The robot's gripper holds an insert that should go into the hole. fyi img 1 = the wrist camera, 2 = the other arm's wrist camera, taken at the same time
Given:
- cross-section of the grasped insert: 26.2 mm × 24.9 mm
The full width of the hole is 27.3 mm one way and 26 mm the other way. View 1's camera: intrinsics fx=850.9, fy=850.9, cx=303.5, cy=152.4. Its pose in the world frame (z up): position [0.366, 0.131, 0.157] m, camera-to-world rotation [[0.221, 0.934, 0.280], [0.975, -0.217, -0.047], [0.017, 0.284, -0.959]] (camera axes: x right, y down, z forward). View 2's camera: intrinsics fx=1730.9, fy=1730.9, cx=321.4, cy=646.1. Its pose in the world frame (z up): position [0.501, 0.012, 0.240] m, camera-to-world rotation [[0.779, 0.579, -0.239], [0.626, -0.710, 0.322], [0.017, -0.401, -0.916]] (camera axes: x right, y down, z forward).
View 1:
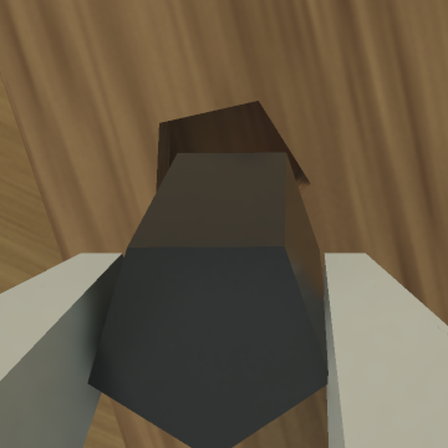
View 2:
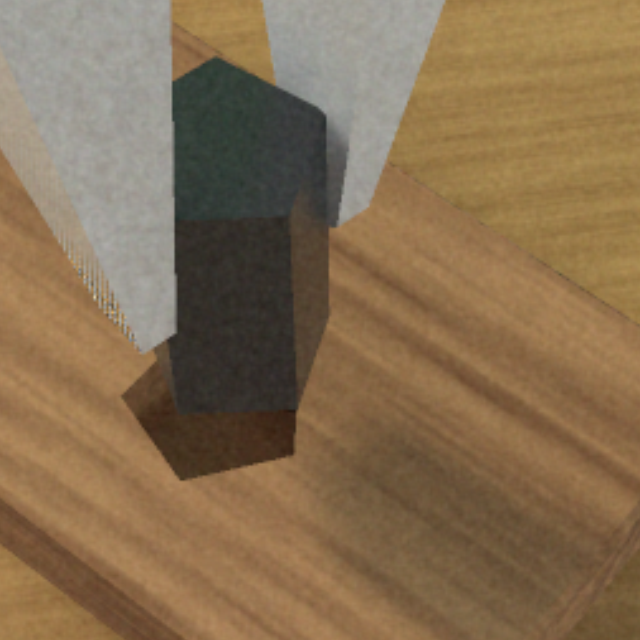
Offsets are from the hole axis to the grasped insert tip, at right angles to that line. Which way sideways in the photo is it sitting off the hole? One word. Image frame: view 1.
right
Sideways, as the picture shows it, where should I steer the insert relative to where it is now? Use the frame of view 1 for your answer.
Further left
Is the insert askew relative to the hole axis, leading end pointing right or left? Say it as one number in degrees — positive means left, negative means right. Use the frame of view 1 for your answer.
-1
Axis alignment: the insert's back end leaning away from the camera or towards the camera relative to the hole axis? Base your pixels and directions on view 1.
Towards
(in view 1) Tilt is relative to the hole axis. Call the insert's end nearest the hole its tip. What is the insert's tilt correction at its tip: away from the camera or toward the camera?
The tip needs 2° toward the camera.
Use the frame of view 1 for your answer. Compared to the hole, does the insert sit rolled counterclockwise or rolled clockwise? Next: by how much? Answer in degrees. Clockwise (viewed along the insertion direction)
13° clockwise
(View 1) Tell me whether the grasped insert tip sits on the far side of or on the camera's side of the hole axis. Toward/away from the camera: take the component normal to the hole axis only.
Far side
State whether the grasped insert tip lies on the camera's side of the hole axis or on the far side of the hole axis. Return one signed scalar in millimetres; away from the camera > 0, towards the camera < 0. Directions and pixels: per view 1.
+1.8
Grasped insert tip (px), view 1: [233, 224]
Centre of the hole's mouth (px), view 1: [226, 177]
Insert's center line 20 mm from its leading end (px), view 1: [223, 274]
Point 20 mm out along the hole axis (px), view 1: [216, 219]
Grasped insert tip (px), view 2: [236, 344]
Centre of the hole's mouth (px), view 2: [218, 401]
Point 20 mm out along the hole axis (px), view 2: [212, 323]
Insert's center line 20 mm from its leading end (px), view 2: [227, 252]
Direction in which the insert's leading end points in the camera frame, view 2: [0.01, 0.43, 0.90]
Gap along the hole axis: 15.8 mm
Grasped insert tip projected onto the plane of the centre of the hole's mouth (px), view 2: [239, 404]
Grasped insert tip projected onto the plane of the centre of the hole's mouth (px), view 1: [239, 190]
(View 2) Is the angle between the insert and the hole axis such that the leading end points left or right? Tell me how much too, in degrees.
1° right
